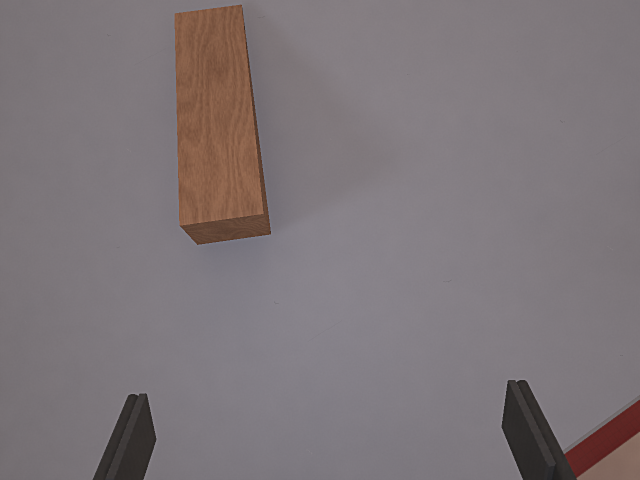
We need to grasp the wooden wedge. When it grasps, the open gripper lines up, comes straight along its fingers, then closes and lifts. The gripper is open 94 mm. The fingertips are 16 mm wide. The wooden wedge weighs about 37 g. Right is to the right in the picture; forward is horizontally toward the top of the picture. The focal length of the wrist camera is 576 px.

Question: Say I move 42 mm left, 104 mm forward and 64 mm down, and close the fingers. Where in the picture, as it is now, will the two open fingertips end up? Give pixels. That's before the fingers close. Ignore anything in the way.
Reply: [115, 149] and [338, 141]

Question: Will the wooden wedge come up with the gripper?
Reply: Yes.

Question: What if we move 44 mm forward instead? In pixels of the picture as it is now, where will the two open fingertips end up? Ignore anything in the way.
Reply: [163, 254] and [491, 242]

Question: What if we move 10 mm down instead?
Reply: [162, 413] and [493, 401]

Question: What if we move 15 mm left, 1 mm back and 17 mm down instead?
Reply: [119, 417] and [437, 406]

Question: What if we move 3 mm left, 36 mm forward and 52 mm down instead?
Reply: [191, 306] and [445, 297]
